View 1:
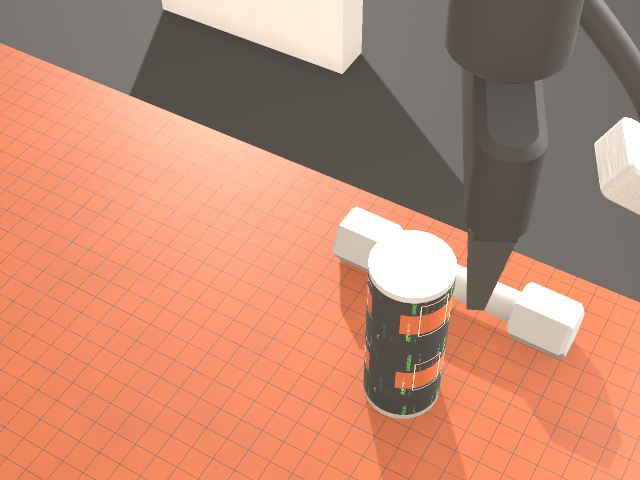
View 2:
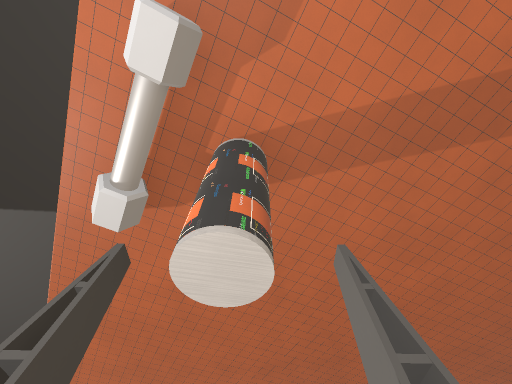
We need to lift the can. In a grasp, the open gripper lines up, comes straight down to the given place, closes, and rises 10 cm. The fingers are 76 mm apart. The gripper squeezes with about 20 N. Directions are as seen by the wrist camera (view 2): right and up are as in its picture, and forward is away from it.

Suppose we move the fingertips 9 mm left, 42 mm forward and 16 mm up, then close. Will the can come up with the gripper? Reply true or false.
false
